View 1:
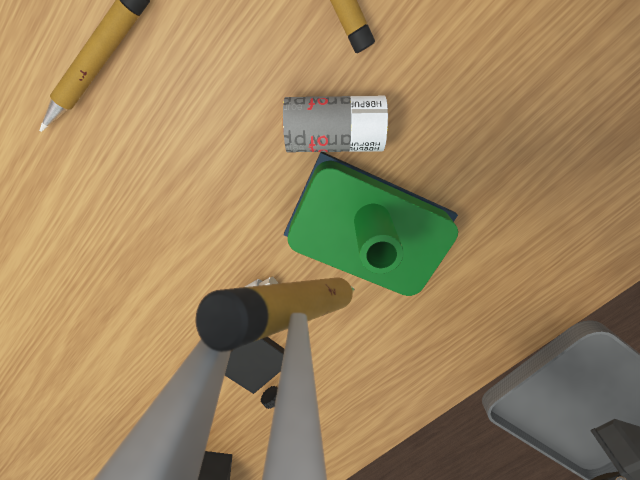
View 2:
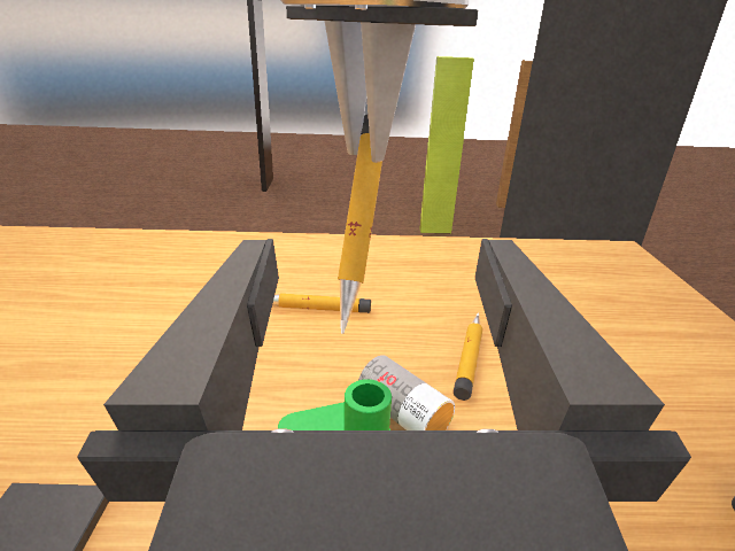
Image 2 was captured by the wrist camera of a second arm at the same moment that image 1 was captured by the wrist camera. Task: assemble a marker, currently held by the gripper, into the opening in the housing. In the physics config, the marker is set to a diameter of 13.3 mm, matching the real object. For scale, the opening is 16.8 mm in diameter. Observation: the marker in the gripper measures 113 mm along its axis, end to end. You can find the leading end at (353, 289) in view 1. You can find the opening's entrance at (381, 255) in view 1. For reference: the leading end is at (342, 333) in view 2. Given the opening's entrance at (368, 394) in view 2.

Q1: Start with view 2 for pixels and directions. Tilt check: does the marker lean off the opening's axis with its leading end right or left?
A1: Left

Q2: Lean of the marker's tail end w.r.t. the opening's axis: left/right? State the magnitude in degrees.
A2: Right, 7 degrees

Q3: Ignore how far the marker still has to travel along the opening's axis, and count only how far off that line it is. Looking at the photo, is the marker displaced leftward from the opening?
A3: Yes

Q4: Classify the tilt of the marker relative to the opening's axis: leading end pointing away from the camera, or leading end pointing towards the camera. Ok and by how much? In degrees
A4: Towards, 34 degrees

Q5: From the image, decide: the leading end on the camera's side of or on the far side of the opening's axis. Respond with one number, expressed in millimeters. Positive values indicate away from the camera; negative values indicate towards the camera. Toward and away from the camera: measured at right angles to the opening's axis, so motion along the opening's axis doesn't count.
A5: 10.8
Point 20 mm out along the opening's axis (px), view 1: (386, 273)
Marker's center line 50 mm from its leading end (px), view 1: (318, 297)
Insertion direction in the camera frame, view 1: [0.01, -0.44, 0.90]
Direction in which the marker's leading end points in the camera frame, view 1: [0.34, 0.06, 0.94]
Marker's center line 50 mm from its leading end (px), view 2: (357, 235)
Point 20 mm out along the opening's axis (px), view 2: (369, 364)
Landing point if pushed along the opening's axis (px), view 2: (341, 379)
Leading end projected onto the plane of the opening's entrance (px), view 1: (350, 259)

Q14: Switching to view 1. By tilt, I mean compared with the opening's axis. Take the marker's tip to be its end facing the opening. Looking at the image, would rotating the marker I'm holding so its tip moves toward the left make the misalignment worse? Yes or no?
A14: No

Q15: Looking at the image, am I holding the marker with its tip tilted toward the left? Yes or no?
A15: No
